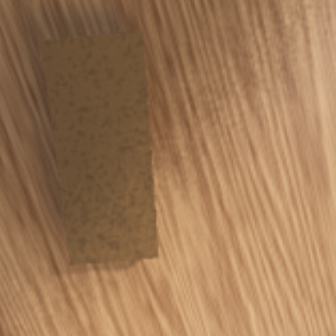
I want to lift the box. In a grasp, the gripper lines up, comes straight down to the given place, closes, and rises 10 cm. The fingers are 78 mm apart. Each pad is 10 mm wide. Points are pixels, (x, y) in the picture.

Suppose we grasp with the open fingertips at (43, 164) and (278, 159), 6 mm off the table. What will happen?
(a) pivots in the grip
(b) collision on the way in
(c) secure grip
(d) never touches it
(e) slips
c
